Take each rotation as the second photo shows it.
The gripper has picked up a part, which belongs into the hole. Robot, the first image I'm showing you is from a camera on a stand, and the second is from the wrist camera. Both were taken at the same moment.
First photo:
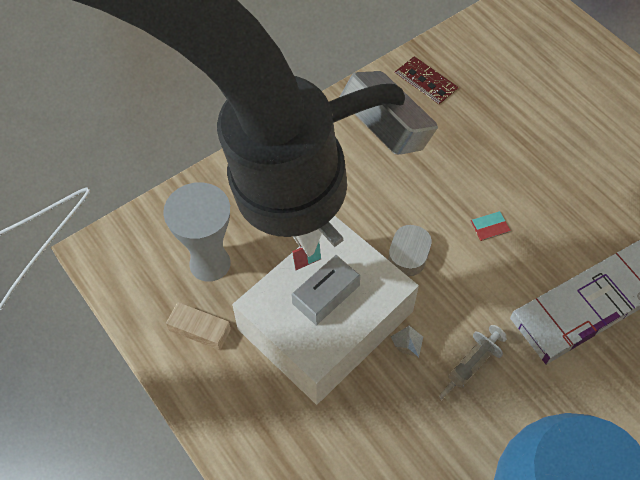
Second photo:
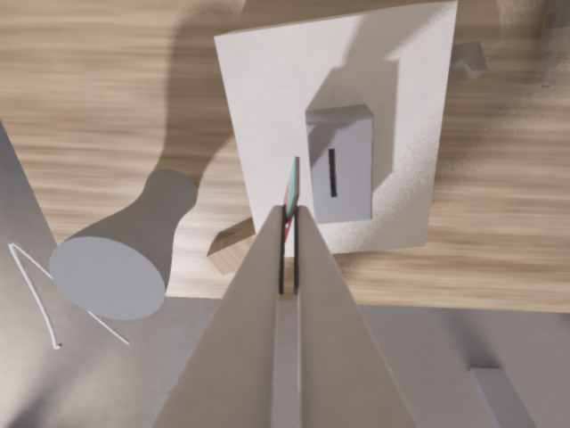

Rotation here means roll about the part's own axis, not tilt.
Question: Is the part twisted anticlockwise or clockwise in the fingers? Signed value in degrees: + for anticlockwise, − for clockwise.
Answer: -12.2
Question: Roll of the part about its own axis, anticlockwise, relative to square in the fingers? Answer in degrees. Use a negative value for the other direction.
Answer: -12.2
